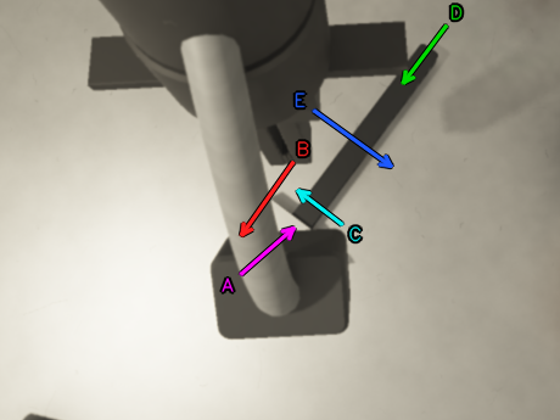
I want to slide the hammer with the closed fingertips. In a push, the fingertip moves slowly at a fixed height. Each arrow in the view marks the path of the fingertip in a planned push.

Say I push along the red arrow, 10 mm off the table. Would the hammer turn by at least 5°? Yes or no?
Yes
